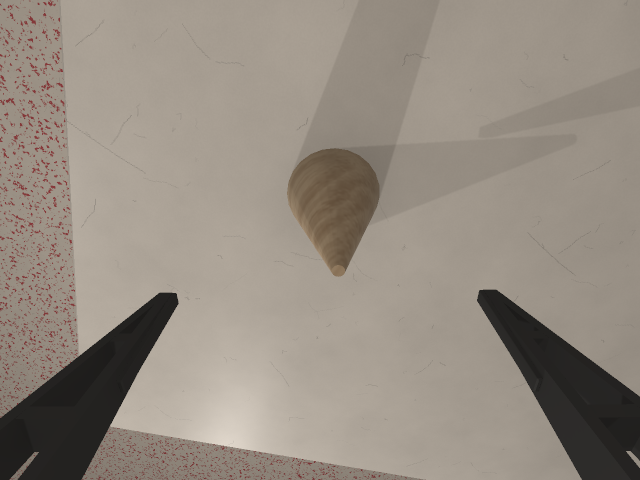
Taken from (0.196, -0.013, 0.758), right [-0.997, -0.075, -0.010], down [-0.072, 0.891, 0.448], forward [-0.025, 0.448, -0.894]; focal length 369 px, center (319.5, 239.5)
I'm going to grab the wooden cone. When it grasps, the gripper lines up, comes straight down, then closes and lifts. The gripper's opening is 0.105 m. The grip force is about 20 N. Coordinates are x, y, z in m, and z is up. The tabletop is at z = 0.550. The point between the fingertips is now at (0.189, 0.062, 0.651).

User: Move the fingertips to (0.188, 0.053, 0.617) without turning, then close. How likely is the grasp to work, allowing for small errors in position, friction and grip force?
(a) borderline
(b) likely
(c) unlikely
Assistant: c
